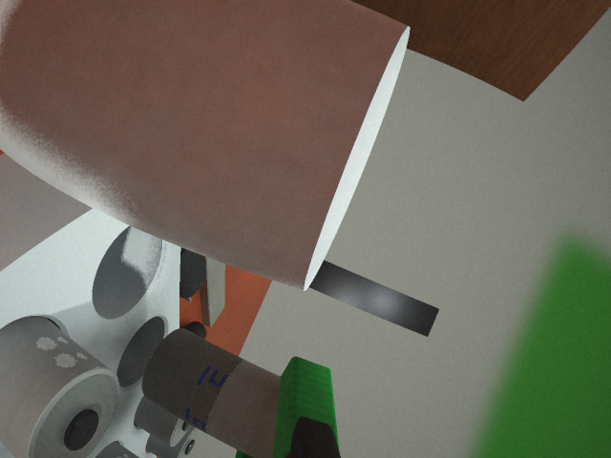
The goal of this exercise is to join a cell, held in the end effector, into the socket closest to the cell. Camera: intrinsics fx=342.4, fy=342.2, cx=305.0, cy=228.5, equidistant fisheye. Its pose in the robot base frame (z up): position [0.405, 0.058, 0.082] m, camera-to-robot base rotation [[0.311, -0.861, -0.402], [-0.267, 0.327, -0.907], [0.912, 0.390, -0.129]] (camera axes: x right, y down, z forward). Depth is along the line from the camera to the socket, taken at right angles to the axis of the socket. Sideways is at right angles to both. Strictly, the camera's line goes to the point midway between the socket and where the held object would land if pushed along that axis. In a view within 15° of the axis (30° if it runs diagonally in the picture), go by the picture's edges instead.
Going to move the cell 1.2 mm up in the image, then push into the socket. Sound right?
No. That move goes the wrong way. Tilt the cell's back end 3° away from the camera, pivoting on its leading end. Move the cell 1.2 mm down in the image. Then slide it straight in.

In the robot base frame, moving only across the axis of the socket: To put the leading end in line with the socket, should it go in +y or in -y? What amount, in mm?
0.7 mm +y

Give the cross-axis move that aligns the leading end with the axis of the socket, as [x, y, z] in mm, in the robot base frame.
[-1.1, 0.7, 0.0]

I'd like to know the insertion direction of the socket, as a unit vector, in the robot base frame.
[0.00, 0.00, -1.00]

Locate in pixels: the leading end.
(165, 363)

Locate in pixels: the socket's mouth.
(144, 354)

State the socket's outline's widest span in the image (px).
80

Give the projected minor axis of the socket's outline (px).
32

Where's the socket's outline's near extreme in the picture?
(129, 344)

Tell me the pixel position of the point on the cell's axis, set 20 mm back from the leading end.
(220, 393)

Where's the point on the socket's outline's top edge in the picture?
(164, 319)

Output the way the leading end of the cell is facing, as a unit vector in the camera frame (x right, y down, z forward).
[-0.92, -0.36, 0.18]

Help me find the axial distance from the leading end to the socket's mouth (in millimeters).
8.2

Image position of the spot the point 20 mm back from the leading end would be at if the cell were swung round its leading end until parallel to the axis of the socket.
(221, 394)

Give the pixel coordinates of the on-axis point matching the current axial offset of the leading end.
(164, 366)
